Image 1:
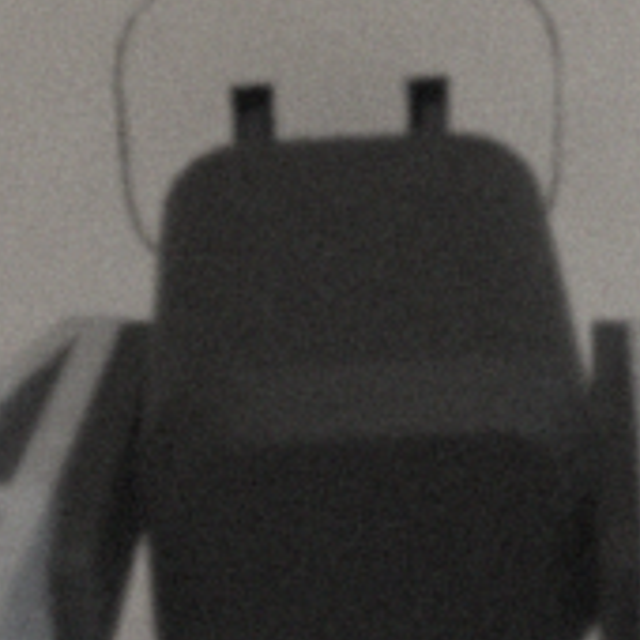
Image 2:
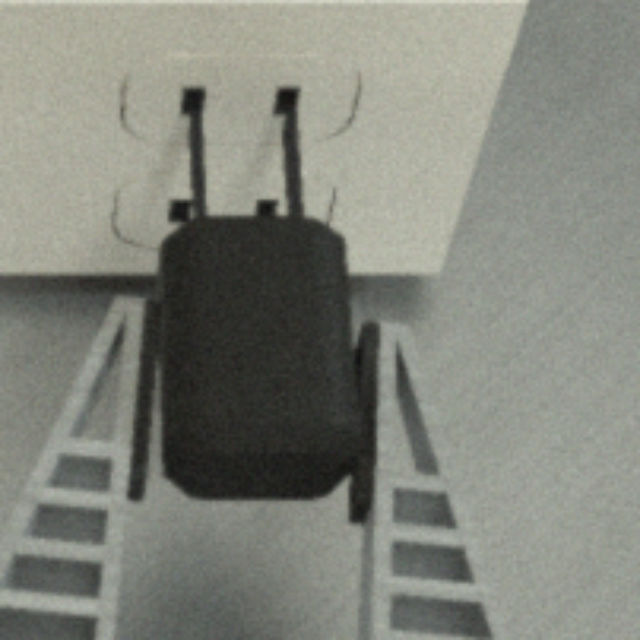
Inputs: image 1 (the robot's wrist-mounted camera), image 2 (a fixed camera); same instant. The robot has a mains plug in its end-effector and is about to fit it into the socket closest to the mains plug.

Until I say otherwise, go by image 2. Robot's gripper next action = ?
It's lined up and straight, so push it straight in.
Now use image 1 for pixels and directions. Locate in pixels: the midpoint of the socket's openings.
[341, 129]
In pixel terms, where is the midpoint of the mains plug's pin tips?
[345, 145]
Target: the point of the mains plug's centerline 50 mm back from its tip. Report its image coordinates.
[377, 560]
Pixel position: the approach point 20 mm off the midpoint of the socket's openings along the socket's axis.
[351, 260]
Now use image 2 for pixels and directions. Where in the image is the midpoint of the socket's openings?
[239, 101]
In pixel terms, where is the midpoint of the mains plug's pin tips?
[242, 119]
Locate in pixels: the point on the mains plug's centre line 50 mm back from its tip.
[261, 471]
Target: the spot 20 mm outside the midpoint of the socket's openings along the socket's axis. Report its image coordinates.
[246, 233]
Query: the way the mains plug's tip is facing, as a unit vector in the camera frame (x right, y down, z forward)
[0.00, -0.85, 0.52]
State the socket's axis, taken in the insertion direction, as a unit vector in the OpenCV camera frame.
[0.00, -0.85, 0.52]
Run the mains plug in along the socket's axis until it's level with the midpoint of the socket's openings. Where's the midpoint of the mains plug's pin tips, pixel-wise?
[241, 100]
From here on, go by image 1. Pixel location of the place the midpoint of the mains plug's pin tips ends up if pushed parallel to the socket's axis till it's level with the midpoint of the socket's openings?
[344, 127]
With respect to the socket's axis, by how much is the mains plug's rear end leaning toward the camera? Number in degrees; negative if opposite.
0
